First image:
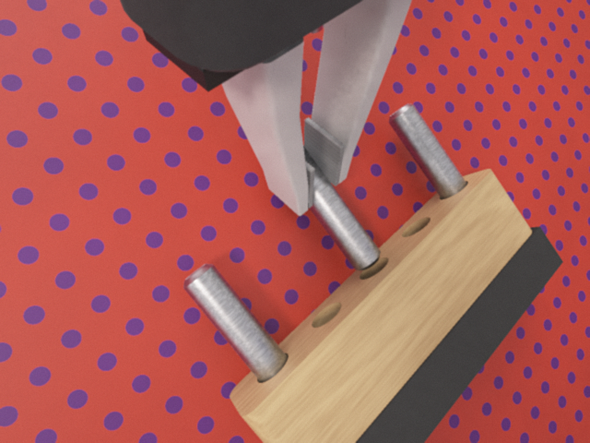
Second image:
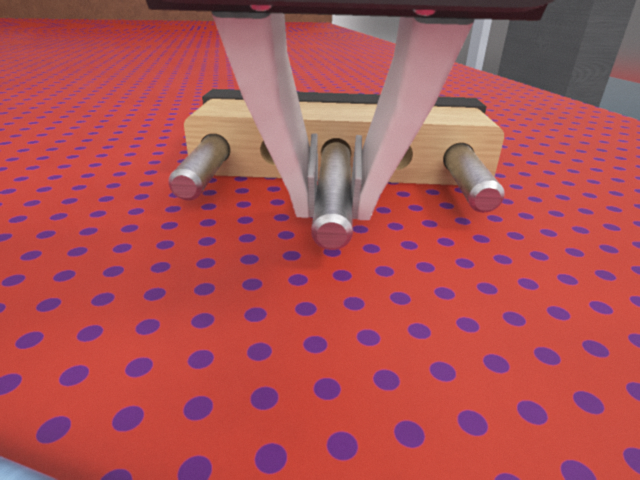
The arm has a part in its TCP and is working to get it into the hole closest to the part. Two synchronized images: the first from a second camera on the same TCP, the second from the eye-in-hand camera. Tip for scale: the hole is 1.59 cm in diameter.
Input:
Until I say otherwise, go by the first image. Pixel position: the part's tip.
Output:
(369, 263)
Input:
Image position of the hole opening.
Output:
(373, 268)
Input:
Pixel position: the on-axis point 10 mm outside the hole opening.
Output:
(361, 251)
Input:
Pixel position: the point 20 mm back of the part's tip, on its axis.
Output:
(344, 228)
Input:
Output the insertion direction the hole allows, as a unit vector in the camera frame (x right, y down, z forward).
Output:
[0.60, 0.79, 0.12]
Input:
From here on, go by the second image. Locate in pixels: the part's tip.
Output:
(336, 155)
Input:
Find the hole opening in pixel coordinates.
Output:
(336, 153)
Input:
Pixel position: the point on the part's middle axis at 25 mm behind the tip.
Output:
(335, 173)
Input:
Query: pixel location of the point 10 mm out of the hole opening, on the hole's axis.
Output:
(335, 159)
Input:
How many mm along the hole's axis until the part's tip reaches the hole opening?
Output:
3.1 mm
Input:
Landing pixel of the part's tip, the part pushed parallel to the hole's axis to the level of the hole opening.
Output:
(336, 153)
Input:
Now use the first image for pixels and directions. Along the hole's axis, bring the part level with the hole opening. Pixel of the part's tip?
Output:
(373, 268)
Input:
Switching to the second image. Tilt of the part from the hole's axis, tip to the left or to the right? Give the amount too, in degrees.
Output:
0°
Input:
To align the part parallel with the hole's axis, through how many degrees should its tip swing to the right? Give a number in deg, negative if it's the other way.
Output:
0
